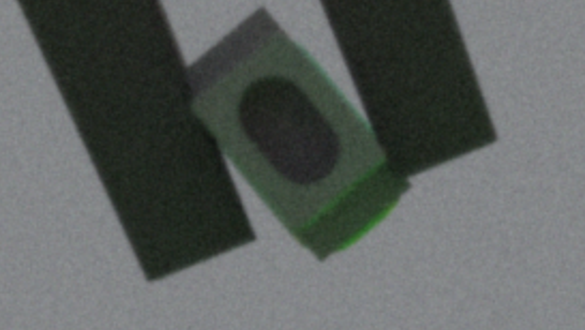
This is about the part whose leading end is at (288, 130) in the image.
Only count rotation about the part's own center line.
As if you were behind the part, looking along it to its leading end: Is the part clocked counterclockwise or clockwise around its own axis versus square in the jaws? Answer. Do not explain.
Clockwise
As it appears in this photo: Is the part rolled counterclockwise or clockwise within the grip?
Counterclockwise
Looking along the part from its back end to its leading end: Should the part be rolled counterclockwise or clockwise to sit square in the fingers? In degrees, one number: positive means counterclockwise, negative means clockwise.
18
